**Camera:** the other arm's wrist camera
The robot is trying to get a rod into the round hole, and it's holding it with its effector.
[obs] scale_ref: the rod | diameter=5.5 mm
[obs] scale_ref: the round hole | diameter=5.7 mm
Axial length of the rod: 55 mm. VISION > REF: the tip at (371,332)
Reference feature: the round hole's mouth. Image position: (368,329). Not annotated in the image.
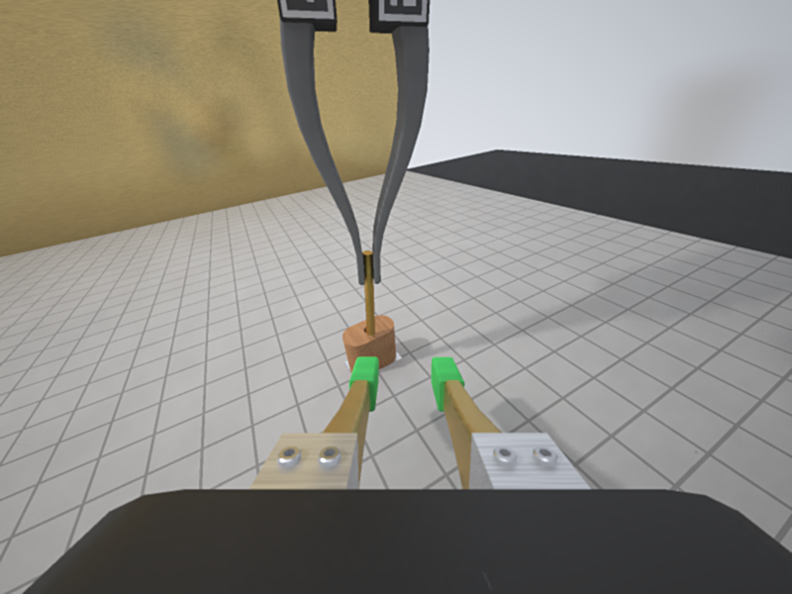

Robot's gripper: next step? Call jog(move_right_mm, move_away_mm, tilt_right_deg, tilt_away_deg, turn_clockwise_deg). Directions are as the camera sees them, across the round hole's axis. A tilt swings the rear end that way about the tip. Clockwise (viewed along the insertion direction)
jog(-1.3, 6.8, -5, -4, 0)
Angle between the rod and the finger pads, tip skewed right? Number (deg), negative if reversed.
-1
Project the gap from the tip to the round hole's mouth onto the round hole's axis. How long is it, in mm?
3 mm
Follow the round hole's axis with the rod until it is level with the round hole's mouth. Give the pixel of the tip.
(371,336)
